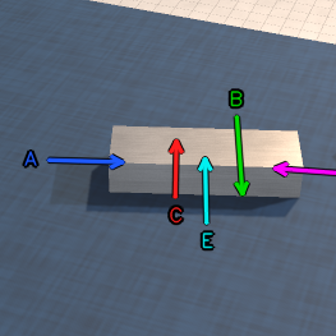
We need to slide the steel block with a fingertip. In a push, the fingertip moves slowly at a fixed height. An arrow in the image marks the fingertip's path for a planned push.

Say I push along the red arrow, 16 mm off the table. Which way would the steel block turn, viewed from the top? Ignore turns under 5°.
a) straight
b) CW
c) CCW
b
